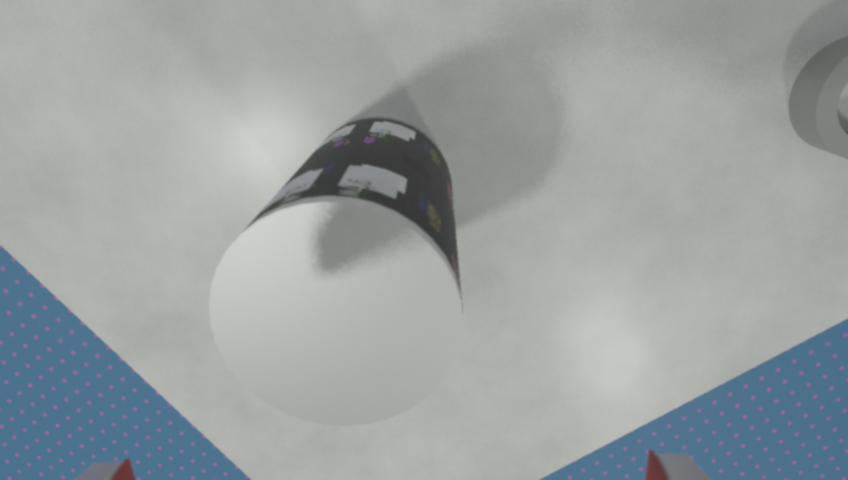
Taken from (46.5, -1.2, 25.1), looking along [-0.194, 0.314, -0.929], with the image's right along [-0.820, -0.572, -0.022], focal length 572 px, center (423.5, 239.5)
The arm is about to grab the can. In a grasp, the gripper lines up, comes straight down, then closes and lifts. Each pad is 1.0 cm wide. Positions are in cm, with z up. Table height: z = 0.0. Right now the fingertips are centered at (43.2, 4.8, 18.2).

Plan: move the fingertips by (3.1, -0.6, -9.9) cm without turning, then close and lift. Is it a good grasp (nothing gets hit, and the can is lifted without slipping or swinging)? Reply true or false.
false

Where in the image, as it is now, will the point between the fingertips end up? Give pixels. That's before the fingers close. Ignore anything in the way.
(341, 175)
